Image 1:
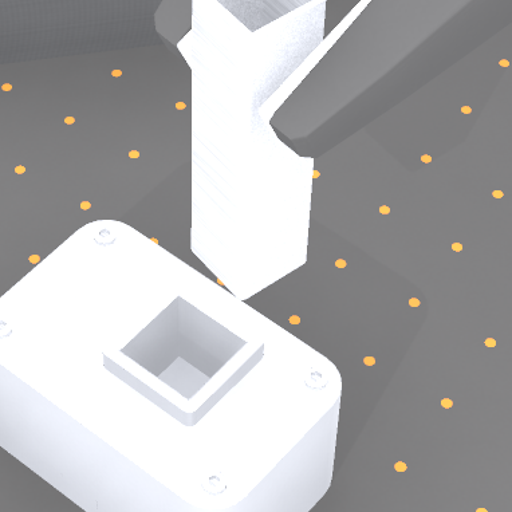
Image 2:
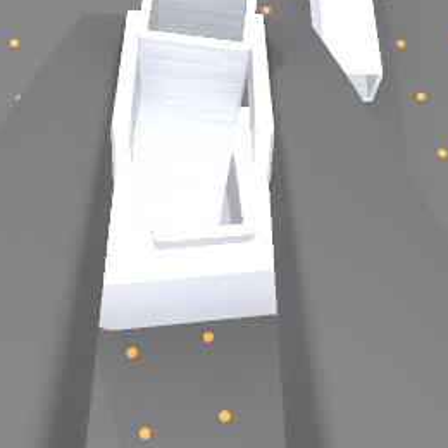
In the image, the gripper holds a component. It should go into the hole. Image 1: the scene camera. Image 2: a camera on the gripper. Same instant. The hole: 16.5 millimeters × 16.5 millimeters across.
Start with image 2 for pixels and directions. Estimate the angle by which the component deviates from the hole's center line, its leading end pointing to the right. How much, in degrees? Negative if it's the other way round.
0
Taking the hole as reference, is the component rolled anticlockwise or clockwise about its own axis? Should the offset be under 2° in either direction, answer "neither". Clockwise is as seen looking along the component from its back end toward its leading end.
Clockwise
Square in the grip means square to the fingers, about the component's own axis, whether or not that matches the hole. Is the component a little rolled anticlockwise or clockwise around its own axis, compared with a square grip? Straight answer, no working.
Clockwise
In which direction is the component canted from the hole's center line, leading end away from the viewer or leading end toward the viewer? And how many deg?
0°
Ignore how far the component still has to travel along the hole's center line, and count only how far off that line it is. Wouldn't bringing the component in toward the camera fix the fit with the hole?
No
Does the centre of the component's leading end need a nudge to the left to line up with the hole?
No
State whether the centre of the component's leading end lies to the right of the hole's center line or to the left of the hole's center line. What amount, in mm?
3.7 mm left
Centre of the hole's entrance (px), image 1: x=183, y=344
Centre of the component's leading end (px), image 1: x=248, y=254
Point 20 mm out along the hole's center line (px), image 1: x=183, y=277
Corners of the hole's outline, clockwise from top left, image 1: x=119, y=349, x=178, y=293, x=247, y=340, x=188, y=397
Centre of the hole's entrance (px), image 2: x=200, y=190
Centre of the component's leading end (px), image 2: x=181, y=196
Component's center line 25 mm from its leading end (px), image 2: x=187, y=134
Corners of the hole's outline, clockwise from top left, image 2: x=159, y=158, x=234, y=153, x=243, y=222, x=165, y=229
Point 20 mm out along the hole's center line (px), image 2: x=206, y=146
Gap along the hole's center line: 21.0 mm
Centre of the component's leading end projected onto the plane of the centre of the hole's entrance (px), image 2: x=178, y=239
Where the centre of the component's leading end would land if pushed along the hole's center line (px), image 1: x=245, y=325
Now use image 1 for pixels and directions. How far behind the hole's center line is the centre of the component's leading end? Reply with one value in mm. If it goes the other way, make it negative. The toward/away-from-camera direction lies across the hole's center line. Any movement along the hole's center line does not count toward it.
4.6
